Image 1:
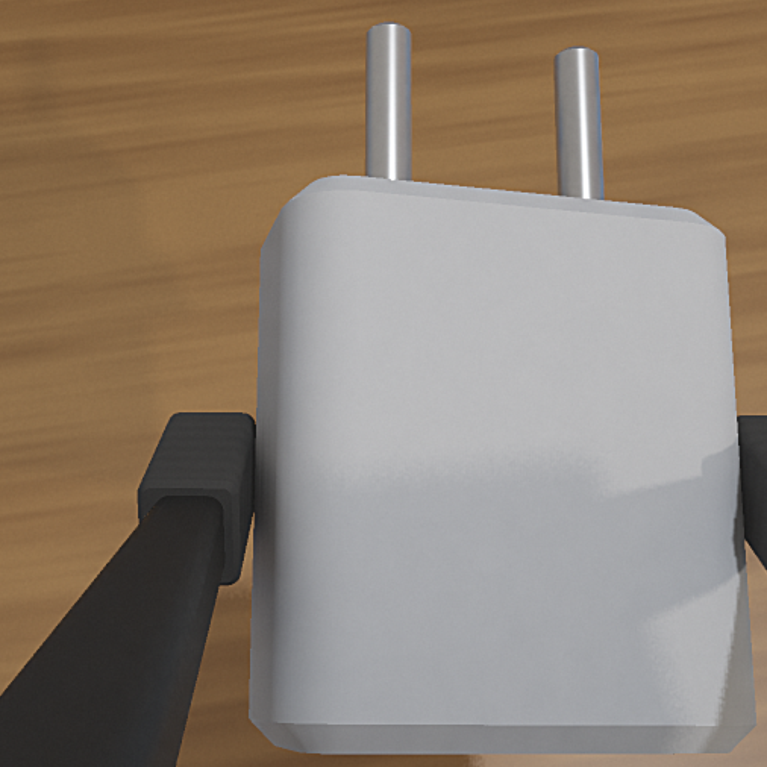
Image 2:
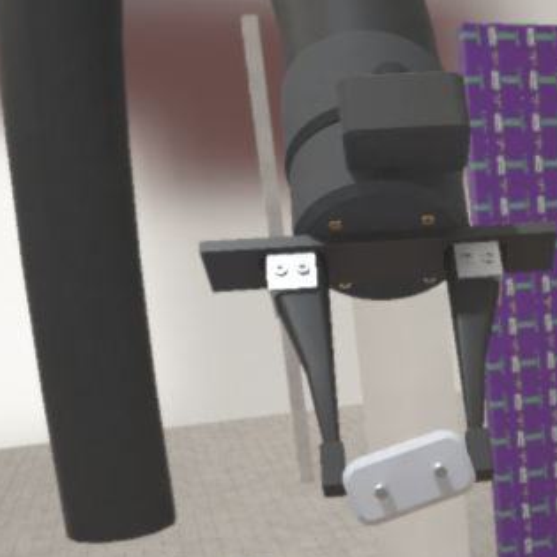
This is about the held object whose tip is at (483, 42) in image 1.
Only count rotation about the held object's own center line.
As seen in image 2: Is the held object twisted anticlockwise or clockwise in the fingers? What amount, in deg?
14° anticlockwise
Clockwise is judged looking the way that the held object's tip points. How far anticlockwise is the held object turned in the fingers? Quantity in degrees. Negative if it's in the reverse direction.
-14
